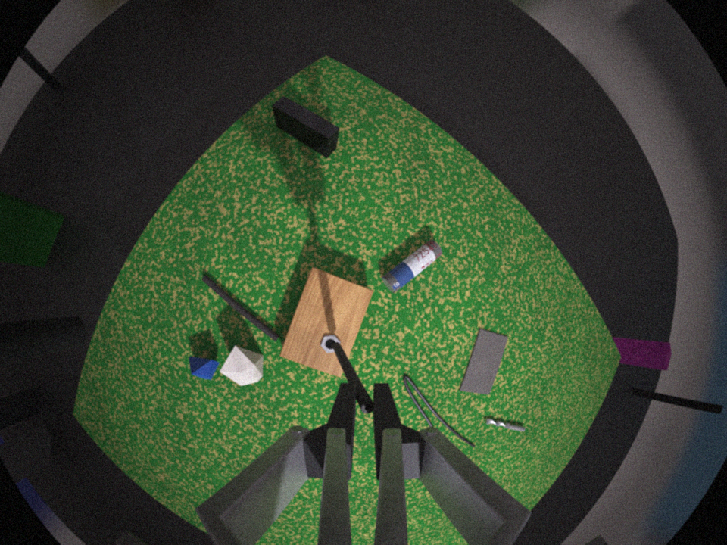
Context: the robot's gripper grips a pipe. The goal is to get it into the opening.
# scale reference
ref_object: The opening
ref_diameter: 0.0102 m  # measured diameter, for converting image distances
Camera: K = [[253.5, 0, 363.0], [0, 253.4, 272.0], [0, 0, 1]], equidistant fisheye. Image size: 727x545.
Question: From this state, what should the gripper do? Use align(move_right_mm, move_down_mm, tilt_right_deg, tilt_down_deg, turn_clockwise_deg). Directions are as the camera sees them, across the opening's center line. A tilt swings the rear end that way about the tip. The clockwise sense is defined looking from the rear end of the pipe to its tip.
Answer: align(-4.9, 0.4, -5, -6, 0)

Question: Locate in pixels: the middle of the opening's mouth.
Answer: [330, 344]

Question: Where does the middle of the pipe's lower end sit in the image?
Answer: [336, 346]

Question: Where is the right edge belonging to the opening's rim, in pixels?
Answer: [336, 344]

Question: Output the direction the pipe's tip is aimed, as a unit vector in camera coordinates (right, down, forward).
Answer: [-0.25, -0.04, 0.97]

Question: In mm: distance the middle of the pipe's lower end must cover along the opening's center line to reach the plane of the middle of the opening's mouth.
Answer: Unclear when looking along the axis: probably 0 to 20 mm. A look from the side would help.

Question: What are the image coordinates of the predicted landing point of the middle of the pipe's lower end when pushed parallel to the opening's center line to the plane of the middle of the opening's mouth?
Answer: [335, 343]

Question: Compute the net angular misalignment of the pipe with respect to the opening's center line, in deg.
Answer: 8

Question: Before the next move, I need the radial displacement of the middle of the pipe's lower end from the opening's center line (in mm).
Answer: 4.9
